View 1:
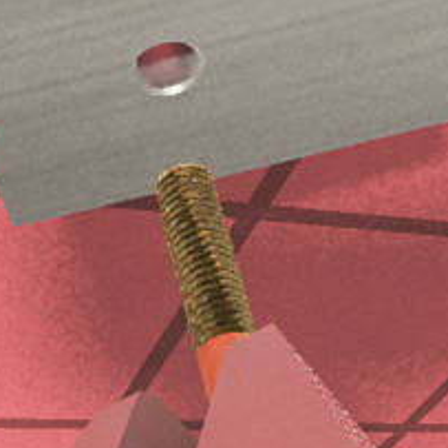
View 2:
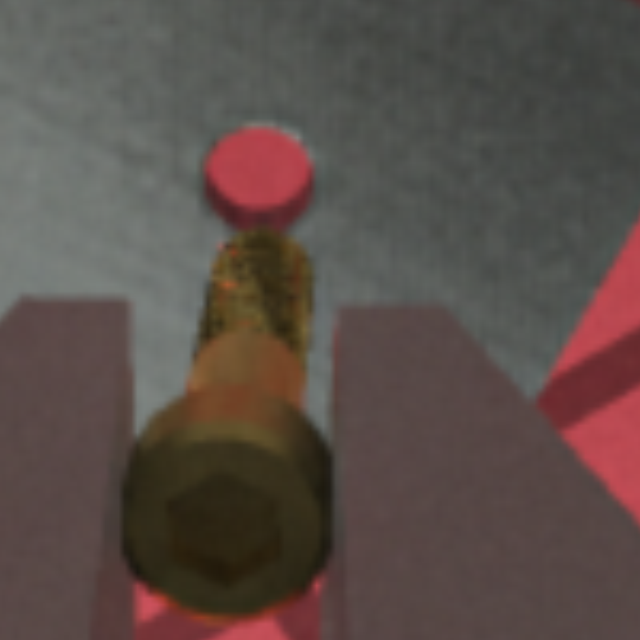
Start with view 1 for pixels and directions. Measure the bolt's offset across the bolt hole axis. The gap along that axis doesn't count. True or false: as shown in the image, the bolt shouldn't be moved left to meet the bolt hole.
True
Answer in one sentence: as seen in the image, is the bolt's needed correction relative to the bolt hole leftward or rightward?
Its needed correction is rightward.
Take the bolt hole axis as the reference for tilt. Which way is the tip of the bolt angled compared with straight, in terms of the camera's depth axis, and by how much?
Away from the camera, 2°
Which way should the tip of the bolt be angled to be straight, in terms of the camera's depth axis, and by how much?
Toward the camera, 2°
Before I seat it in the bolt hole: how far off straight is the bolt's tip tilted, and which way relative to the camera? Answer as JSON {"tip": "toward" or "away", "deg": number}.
{"tip": "away", "deg": 2}
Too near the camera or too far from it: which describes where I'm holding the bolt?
Too near the camera.
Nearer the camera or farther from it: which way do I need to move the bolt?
Farther from it.
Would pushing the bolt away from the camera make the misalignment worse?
No
